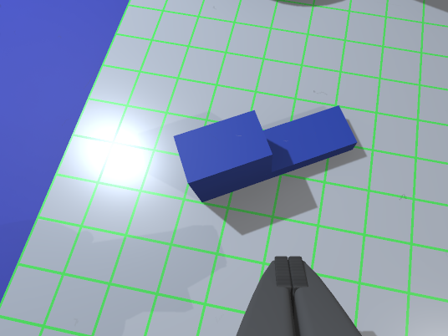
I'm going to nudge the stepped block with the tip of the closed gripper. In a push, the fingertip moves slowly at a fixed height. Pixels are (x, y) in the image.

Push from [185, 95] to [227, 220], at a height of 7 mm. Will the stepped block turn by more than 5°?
Yes
